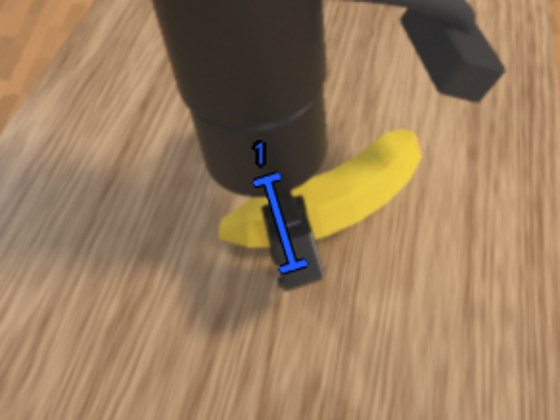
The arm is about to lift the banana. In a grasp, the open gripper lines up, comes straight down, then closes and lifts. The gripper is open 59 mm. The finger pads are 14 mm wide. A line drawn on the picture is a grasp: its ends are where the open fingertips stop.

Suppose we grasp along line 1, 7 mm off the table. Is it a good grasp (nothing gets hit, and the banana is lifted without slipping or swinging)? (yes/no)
yes
